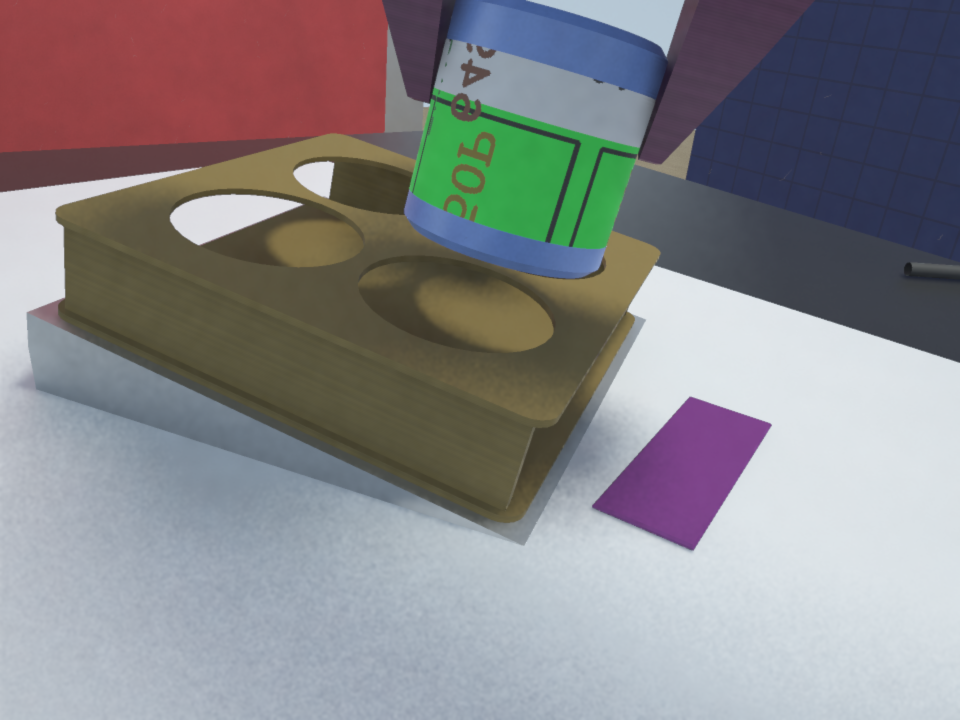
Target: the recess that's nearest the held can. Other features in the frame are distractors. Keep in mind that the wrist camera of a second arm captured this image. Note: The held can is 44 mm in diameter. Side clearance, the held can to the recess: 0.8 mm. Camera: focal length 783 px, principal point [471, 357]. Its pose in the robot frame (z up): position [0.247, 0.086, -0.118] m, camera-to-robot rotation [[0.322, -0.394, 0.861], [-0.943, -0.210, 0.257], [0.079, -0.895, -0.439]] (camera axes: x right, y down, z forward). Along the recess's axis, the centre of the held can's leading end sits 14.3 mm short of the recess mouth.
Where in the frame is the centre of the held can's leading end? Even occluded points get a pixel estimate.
[499, 245]
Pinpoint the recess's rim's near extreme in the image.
[444, 345]
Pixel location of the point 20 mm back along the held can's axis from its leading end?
[526, 155]
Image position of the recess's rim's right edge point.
[555, 325]
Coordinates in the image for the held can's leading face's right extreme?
[586, 270]
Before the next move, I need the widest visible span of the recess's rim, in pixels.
202
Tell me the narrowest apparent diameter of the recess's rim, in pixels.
86
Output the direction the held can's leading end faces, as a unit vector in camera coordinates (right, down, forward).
[-0.27, 0.91, 0.33]
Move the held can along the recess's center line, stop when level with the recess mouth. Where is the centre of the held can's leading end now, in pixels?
[484, 303]
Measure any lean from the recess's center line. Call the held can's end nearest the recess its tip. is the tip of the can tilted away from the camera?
no
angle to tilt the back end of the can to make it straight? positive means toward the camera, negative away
+10°
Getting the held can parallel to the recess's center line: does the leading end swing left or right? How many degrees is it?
1° right
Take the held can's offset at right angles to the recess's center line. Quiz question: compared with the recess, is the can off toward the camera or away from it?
Away from it
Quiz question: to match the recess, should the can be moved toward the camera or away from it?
Toward it
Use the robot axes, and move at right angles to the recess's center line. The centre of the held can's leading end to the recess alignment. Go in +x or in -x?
-x
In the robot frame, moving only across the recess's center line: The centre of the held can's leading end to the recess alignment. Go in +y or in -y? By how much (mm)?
5.3 mm +y
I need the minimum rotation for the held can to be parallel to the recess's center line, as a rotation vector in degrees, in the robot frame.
[1, -10, -2]
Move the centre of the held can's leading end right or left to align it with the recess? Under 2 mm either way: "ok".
Left
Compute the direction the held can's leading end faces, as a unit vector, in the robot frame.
[-0.16, 0.14, -0.98]
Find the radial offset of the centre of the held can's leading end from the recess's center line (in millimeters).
6.1
